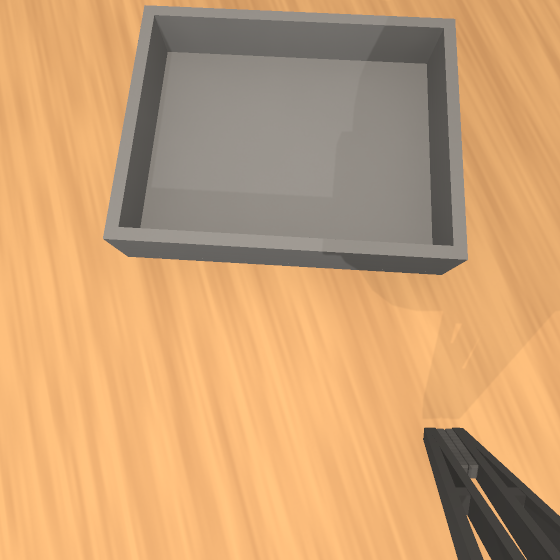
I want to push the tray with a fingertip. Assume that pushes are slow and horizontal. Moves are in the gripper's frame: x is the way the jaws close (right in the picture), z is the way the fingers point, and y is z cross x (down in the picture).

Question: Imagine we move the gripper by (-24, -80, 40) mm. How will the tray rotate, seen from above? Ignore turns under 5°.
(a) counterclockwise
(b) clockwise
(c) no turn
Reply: a

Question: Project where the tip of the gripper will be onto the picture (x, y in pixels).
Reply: (348, 160)

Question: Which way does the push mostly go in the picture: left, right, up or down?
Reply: up
